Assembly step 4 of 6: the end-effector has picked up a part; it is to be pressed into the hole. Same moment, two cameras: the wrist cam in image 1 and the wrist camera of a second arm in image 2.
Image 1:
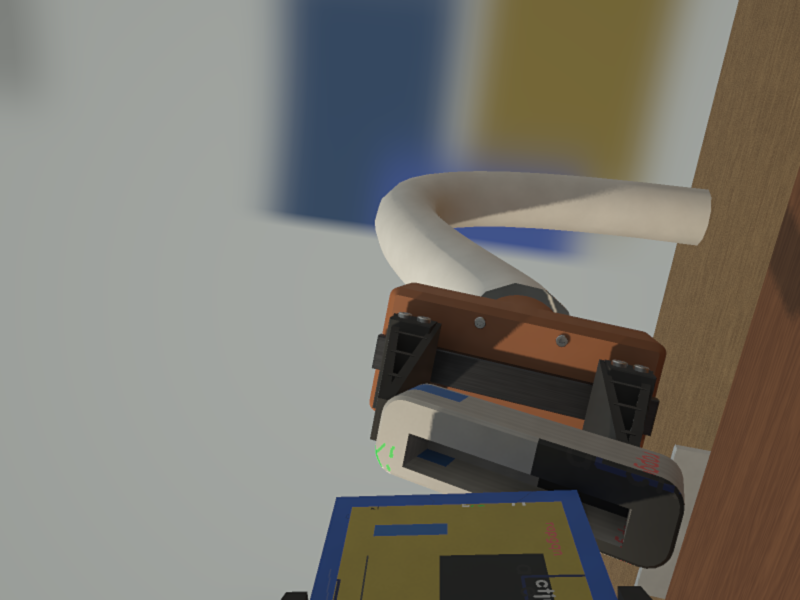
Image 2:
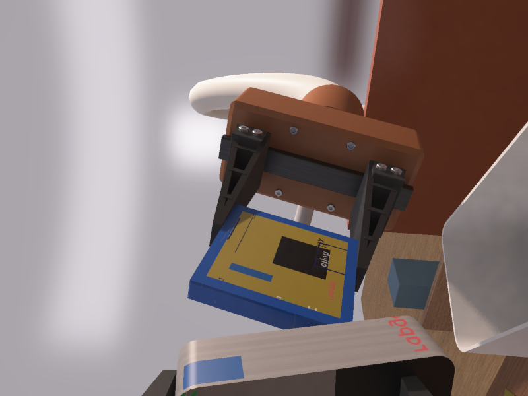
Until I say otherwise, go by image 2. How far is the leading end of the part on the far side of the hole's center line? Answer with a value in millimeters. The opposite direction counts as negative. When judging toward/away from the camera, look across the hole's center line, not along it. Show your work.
Image 2: leading end at [266, 315], hole at [300, 347]
Image 1: leading end at [455, 507], hole at [508, 486]
Let g be the gap along the axis, d the offset away from image 2's camera, and s the offset to the right in image 2
s ≈ -7.7 mm
In image 2 it looks 13.7 mm out along the axis: 0.66 g - 0.75 d - 0.03 s = 13.7
In image 1 it looks 12.1 mm out along the axis: 0.4 g - 0.91 d - 0.12 s = 12.1
Solving: g = 12.9 mm, d = -6.6 mm
So: -6.6
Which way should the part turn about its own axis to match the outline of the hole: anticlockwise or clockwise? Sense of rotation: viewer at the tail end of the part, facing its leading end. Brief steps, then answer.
Across its leading end, its midline runs from [189, 290] to [346, 341]
Matched to the hole, that would run from [189, 303] to [349, 328]
So it's rolled about 13° anticlockwise
So: Clockwise
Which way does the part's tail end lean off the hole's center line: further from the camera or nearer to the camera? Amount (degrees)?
4 degrees nearer
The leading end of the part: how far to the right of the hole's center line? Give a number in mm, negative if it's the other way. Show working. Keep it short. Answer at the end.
Leading end at [266, 315], hole at [300, 347]
Gap along the axis ≈ 13.0 mm
Pushed straight in, it lands at [272, 339]
Its miss has a component of 24.2 px to the left
Scale that way ≈ 3.14 px/mm
Offset = 24.2 / 3.14 = 7.7 mm
So: -7.7
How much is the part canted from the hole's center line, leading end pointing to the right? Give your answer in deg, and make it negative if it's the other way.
-24
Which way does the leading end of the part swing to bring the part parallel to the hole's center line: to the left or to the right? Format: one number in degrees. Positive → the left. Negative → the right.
-24
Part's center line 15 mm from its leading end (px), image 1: [457, 549]
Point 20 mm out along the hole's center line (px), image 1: [486, 514]
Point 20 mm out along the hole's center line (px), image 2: [287, 312]
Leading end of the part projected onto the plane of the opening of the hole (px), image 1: [471, 490]
